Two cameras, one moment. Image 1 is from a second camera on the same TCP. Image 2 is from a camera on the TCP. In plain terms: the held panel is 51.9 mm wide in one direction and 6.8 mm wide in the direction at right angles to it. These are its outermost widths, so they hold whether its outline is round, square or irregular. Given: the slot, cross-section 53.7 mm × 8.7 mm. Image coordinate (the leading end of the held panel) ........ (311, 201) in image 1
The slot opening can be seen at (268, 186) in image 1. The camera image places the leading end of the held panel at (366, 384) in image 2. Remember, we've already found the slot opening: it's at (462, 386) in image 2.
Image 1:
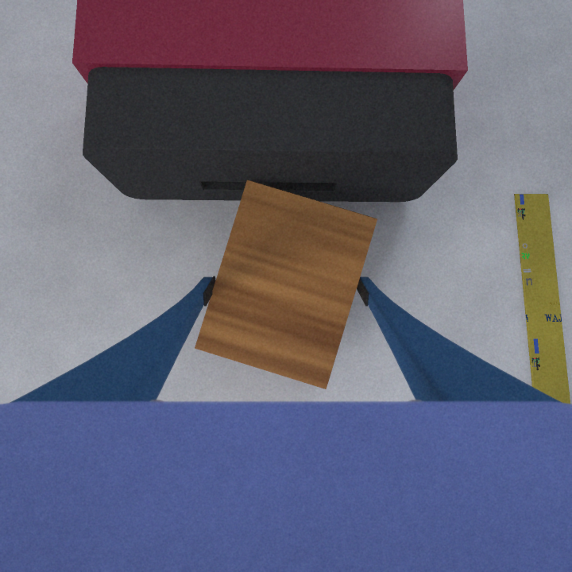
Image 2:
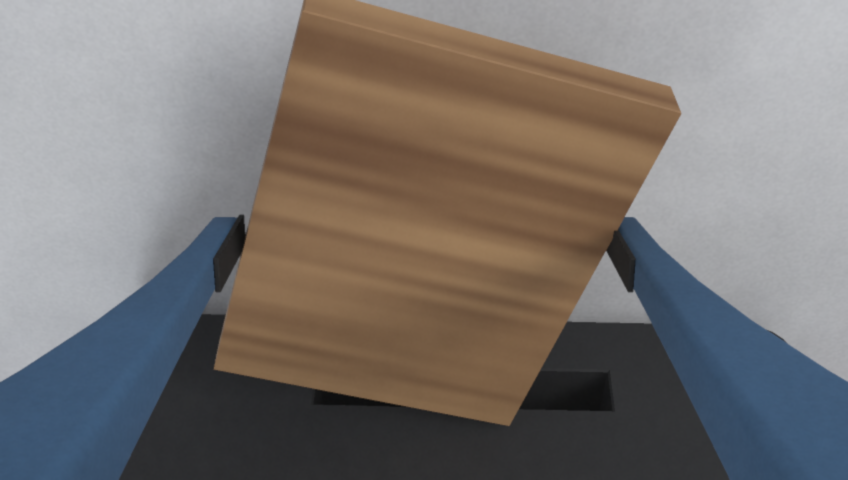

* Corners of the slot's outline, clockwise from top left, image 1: (200, 181), (336, 183), (333, 191), (204, 190)
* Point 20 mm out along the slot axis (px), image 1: (268, 234)
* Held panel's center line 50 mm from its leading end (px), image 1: (273, 324)
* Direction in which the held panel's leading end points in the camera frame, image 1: [0.29, -0.96, 0.03]
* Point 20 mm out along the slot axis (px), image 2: (465, 315)
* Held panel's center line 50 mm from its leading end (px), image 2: (456, 155)
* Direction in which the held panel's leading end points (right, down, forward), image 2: [-0.29, 0.74, 0.60]
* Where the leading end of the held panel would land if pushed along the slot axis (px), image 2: (368, 411)
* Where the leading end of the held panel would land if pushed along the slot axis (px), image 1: (311, 181)
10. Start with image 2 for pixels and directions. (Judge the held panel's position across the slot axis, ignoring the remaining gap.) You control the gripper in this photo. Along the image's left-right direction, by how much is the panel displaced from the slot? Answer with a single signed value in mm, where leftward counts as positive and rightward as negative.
+17.1 mm
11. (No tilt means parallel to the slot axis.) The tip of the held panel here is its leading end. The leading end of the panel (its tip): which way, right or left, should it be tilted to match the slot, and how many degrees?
Right, 17°
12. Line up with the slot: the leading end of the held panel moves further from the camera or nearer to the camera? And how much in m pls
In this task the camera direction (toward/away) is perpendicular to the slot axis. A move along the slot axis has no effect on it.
Further, 0.0051 m
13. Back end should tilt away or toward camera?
toward
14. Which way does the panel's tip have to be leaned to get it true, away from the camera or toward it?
Away
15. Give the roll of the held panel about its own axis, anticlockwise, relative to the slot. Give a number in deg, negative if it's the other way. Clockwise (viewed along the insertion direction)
+2
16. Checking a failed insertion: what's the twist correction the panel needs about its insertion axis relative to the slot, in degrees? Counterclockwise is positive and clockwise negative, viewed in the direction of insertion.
-2°
